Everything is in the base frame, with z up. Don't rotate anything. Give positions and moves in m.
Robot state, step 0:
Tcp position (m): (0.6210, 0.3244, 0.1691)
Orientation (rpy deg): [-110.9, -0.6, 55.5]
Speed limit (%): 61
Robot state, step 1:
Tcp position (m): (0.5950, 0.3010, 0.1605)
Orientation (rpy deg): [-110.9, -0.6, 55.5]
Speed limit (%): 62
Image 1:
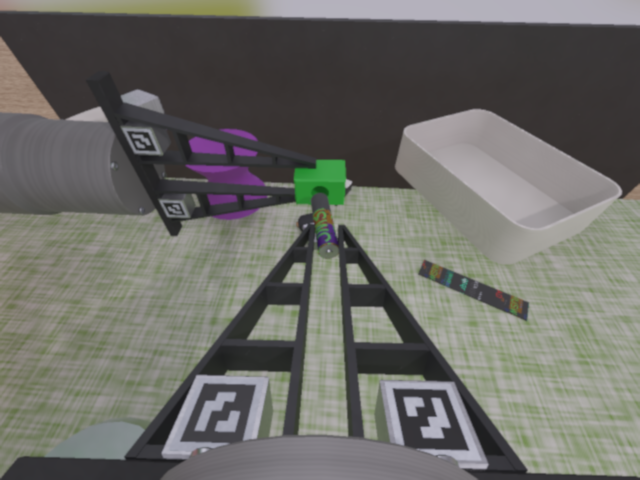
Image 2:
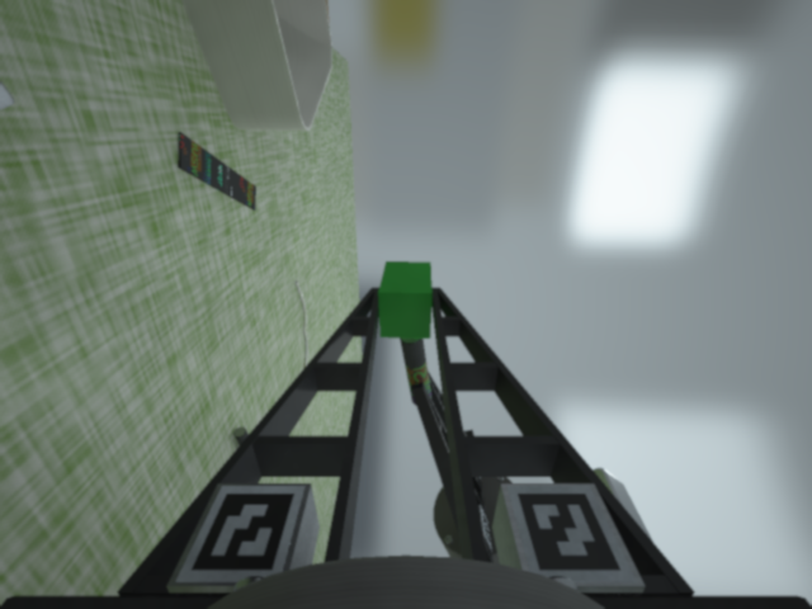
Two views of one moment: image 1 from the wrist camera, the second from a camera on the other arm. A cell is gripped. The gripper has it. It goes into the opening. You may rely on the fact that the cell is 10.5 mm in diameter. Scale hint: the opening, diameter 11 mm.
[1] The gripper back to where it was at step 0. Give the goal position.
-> (0.6210, 0.3244, 0.1691)
